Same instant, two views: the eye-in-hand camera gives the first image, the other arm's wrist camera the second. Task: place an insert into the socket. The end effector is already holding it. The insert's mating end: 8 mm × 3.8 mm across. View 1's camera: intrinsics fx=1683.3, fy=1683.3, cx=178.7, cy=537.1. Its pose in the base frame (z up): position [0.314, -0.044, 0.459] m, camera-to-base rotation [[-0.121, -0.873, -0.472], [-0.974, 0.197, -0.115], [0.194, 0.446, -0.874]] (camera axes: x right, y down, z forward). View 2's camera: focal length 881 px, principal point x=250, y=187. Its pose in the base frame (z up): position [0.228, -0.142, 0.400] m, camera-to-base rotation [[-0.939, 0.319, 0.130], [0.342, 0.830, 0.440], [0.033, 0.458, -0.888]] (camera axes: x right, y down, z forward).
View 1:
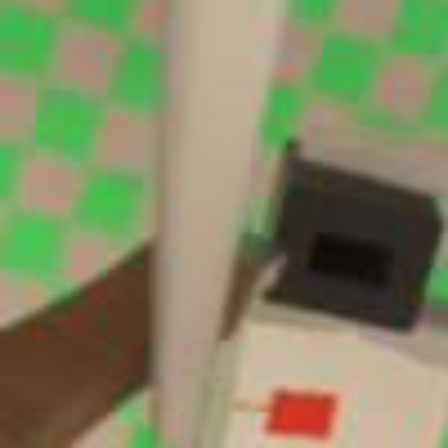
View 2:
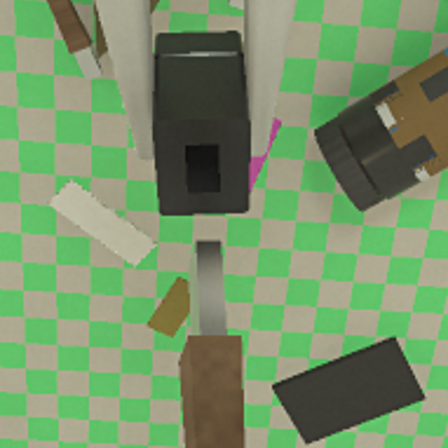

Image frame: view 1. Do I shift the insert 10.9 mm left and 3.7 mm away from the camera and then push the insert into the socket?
Not yet. That move goes the wrong way. Swing the insert's tail end 18° right and 5° away from the camera, pivoting on its tip. Twist it 10° counterclockwise, as seen from its tail end. Move the insert 10.9 mm right and 3.7 mm away from the camera. Then guide it straight in.
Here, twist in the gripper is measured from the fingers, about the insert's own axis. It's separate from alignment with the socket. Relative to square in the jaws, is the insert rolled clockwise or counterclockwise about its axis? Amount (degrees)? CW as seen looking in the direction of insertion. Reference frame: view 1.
clockwise, 23°
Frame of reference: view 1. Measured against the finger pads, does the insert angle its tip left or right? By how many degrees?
right, 25°
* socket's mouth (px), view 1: x=350, y=260
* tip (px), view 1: x=250, y=249
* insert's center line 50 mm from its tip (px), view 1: x=56, y=375
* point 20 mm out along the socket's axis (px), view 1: x=359, y=317
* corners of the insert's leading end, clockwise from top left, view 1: x=226, y=218, x=288, y=250, x=275, y=279, x=214, y=247
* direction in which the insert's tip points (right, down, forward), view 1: [0.36, -0.36, 0.86]
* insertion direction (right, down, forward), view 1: [0.05, -0.43, 0.90]
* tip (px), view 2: x=204, y=252
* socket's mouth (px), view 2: x=203, y=169
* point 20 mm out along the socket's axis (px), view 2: x=206, y=269
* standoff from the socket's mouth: 5.6 mm
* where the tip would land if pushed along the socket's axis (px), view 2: x=203, y=226
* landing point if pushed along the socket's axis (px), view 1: x=251, y=235
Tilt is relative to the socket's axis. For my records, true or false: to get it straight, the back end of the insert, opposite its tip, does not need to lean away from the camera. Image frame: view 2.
True
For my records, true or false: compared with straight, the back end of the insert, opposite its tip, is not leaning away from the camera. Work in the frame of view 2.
False
